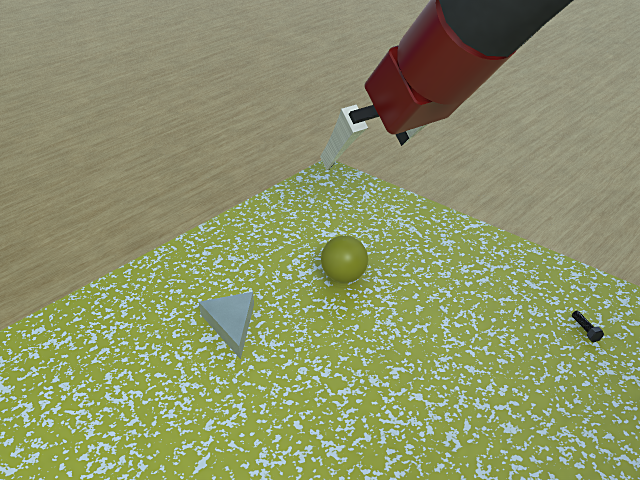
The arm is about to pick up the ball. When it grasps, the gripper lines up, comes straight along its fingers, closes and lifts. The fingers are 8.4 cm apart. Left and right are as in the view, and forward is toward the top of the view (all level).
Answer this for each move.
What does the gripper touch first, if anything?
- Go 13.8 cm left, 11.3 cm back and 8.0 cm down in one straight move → Nothing
